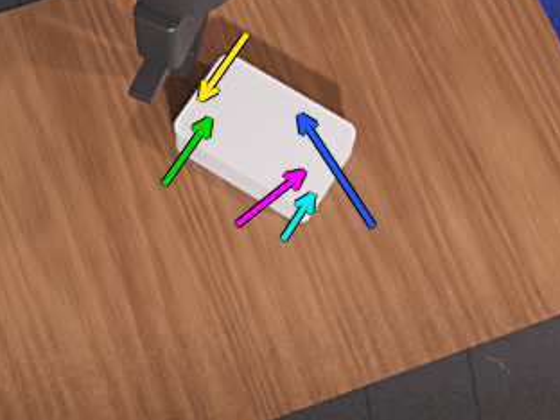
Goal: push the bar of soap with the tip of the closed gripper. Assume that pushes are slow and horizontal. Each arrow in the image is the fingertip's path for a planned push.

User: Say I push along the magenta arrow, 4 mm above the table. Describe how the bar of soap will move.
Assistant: It slides, and turns counterclockwise by about 40° (seen from above).
